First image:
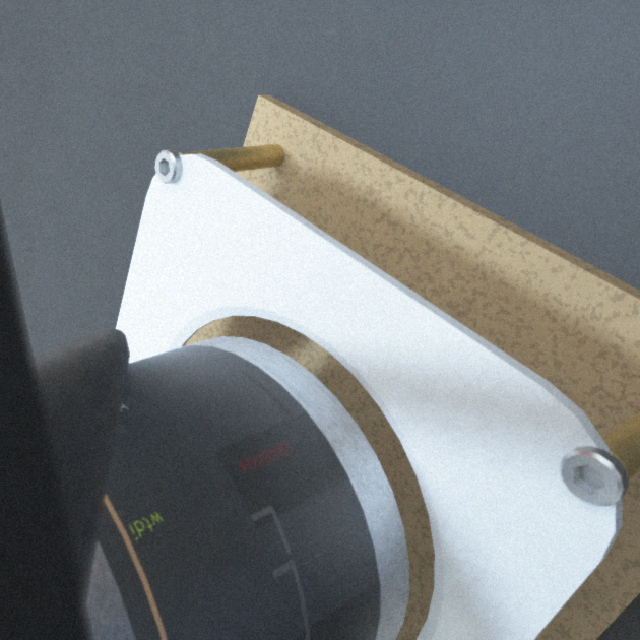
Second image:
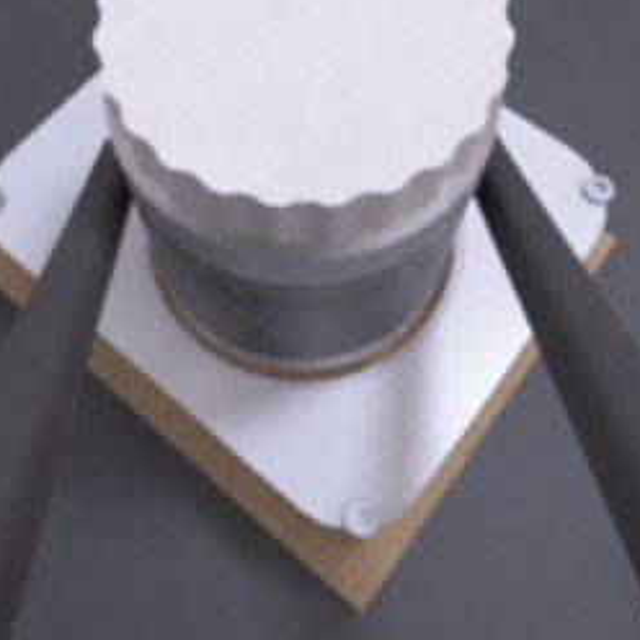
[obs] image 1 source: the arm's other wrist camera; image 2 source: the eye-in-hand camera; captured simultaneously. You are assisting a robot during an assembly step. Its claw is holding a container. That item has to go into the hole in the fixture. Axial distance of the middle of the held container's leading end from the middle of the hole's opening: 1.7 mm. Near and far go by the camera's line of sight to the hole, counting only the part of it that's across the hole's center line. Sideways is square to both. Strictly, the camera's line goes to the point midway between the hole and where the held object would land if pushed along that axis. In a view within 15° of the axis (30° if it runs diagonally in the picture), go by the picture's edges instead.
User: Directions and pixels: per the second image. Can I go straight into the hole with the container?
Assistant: Yes. It's lined up and straight, so slide it straight in.
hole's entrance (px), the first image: (266, 488)
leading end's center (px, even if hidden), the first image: (266, 494)
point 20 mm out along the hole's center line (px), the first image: (183, 529)
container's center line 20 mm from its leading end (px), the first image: (182, 537)
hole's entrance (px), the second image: (301, 225)
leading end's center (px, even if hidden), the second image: (300, 229)
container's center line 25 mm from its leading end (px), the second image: (300, 174)
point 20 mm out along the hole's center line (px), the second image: (302, 182)
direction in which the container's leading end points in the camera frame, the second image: [0.02, 0.48, 0.88]
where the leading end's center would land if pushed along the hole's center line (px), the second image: (300, 232)
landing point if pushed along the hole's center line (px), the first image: (272, 491)
